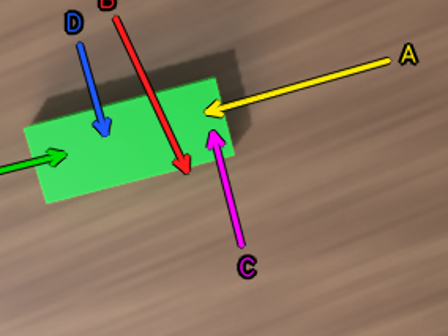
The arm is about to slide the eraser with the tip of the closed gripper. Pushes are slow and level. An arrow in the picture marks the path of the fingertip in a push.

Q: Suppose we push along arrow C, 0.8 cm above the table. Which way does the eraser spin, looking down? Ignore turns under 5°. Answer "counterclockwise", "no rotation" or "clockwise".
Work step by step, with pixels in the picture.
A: The push goes from [241, 245] to [212, 133].
In the picture, it goes mostly up.
The center of mass is at [131, 139].
The push's line passes right of the center of mass.
Pushing up, right of the center of mass, turns it counterclockwise.
Answer: counterclockwise
